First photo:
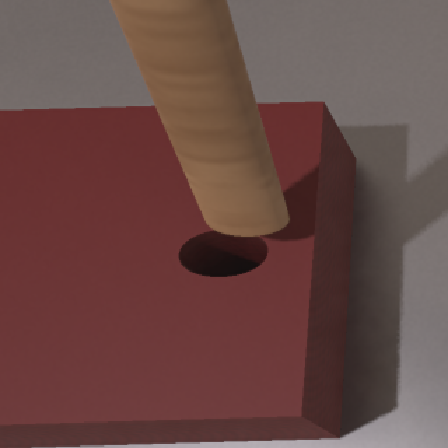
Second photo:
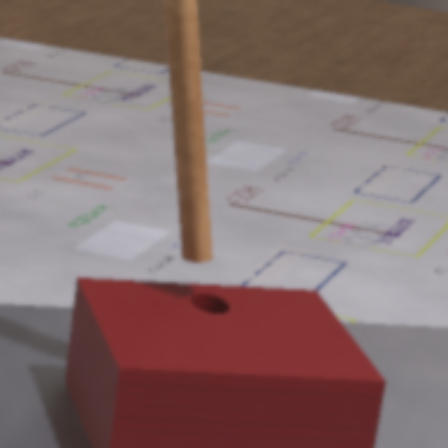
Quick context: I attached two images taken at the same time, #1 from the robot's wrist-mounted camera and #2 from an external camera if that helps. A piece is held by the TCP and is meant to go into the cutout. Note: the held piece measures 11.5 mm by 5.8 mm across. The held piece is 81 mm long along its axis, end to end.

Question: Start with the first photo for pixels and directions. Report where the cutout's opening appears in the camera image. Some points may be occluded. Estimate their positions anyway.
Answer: (223, 253)
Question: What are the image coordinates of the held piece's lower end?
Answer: (247, 218)
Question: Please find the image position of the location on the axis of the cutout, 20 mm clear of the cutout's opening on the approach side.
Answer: (167, 203)
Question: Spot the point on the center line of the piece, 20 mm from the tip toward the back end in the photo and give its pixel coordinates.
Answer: (217, 135)
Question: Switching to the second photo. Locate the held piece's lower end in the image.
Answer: (197, 257)
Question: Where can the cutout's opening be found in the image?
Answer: (210, 303)
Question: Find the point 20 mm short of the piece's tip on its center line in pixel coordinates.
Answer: (190, 154)
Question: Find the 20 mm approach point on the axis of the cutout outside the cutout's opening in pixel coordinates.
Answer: (224, 203)
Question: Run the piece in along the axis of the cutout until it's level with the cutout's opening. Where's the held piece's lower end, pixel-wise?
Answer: (192, 294)
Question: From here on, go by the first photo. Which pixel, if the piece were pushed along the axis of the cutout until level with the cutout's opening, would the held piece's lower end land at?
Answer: (264, 236)
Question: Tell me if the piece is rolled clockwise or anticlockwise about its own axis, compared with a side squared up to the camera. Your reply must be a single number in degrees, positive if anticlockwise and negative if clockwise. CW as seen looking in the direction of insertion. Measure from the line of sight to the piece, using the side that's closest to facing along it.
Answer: -24
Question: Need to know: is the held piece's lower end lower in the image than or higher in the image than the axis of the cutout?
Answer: Higher
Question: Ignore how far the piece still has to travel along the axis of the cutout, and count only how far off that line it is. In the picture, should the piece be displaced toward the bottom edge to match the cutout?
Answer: Yes
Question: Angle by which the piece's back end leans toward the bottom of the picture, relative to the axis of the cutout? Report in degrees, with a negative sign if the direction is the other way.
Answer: -10
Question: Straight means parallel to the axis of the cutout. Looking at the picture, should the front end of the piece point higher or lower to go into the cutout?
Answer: higher
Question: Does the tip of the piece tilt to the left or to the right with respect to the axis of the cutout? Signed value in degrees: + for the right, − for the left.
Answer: -7
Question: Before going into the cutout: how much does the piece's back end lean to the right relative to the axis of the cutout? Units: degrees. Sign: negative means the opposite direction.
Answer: 7
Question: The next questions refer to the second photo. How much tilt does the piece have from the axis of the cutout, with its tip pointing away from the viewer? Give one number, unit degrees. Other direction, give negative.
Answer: -5
